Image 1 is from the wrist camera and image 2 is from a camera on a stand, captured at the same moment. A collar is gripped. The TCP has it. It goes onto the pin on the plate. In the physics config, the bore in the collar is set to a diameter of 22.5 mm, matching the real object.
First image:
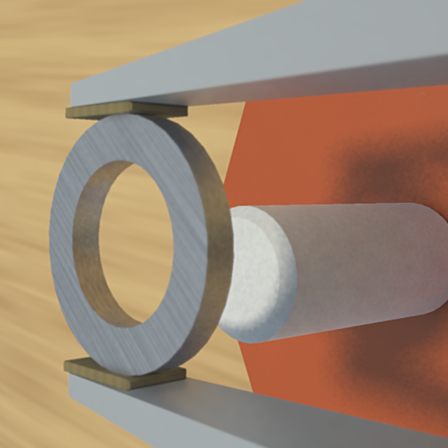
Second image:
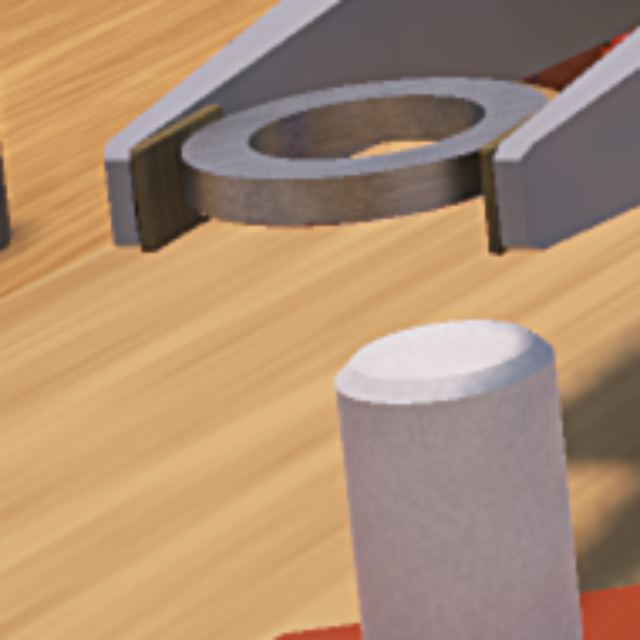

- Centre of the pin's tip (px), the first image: [236, 274]
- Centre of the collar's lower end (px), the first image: [146, 242]
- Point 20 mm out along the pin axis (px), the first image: [133, 284]
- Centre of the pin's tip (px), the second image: [443, 349]
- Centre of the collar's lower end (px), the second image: [372, 173]
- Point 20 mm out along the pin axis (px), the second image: [423, 152]
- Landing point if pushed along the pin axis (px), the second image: [390, 348]
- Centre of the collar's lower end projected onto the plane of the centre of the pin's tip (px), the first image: [237, 237]
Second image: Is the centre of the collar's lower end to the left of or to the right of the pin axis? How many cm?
Left, 0.5 cm
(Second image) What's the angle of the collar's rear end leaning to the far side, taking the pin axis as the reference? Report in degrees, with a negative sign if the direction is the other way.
0.0
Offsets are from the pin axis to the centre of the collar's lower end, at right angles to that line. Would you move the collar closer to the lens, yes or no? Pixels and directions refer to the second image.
Yes
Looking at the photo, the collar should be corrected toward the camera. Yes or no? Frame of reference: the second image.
Yes
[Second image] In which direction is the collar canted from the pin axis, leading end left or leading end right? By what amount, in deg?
0.0°
